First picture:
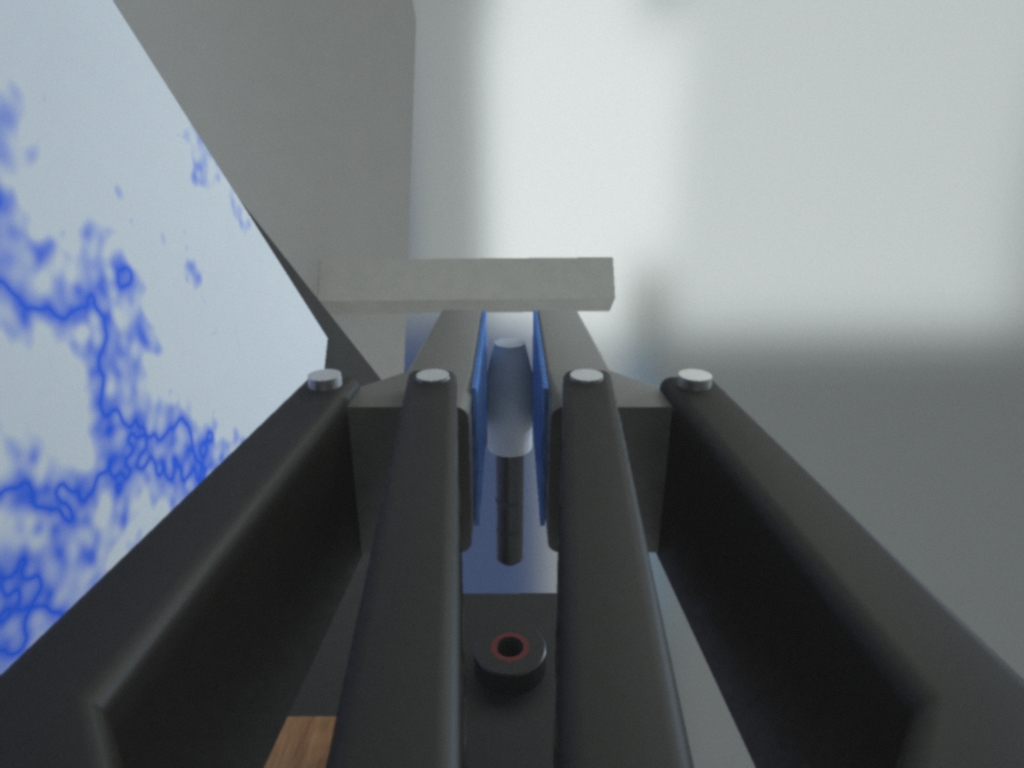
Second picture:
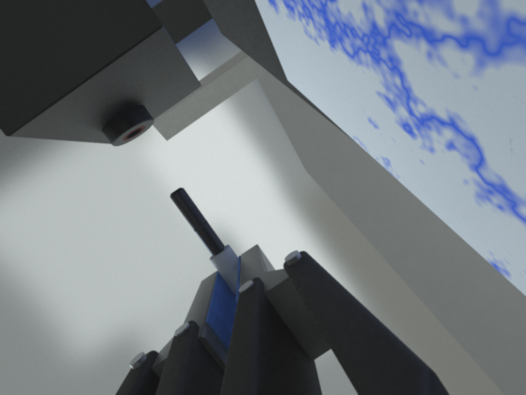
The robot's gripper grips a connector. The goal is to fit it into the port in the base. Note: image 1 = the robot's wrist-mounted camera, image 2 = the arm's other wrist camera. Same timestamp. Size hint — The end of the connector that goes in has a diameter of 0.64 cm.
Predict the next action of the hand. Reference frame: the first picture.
It's lined up and straight, so push it straight in.

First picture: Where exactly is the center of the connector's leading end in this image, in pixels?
[509, 559]

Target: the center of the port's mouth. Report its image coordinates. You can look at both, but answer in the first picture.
[509, 646]

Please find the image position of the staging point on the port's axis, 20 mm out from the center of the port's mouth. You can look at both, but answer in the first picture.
[509, 582]

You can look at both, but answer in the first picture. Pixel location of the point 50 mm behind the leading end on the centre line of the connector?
[509, 360]

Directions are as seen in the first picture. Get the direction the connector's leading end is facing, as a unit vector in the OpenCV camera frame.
[0.00, 0.93, 0.37]

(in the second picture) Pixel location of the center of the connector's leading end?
[175, 190]

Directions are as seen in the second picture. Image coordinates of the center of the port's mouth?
[134, 133]

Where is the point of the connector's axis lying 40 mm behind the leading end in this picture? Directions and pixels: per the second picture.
[233, 271]

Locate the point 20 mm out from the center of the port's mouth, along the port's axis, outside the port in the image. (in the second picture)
[165, 176]

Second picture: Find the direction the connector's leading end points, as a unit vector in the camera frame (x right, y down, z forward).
[-0.56, -0.82, -0.13]

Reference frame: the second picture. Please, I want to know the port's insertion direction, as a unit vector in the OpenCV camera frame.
[-0.56, -0.82, -0.13]

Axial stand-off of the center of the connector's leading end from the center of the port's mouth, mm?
26 mm

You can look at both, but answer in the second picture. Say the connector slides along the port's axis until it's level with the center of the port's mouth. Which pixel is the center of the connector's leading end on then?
[133, 133]

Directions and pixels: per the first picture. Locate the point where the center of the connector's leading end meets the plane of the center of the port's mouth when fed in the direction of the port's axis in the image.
[510, 646]
